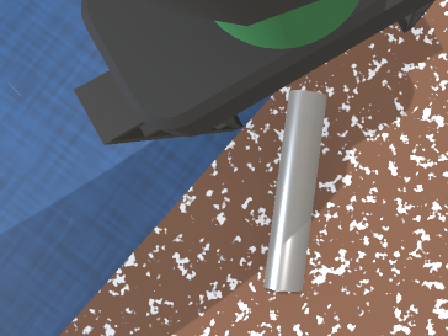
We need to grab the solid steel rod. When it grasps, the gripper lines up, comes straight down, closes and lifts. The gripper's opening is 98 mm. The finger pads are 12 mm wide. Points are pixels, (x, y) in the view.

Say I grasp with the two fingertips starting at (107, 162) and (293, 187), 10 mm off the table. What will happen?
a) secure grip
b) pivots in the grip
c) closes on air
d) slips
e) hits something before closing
e
